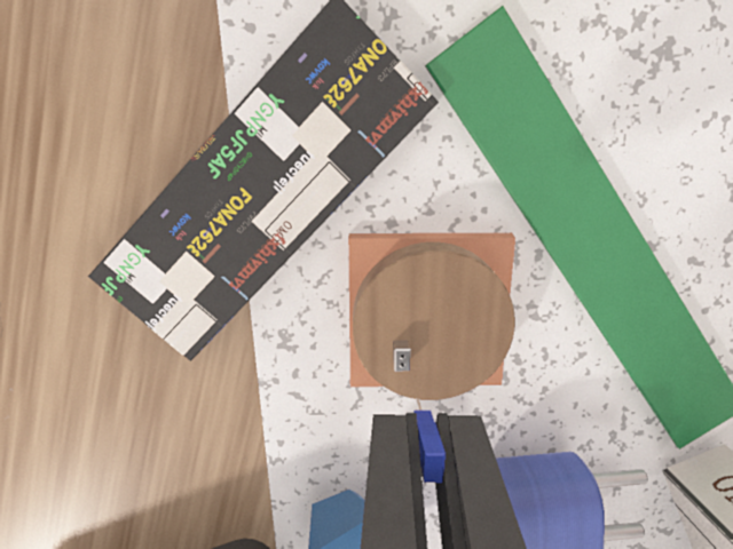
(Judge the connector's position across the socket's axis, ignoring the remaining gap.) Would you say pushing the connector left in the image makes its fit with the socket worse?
No
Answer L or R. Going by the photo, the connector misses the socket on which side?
R
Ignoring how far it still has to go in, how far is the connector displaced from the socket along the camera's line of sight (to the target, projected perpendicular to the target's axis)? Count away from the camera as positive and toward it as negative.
-1.6 mm
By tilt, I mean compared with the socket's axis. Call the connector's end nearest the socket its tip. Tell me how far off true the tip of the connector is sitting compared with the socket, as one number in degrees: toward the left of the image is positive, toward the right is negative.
2°
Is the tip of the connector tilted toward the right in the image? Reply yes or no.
no
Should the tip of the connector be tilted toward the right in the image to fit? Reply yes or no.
yes
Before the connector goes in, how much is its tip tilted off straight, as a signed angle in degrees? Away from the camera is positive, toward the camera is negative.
+3°
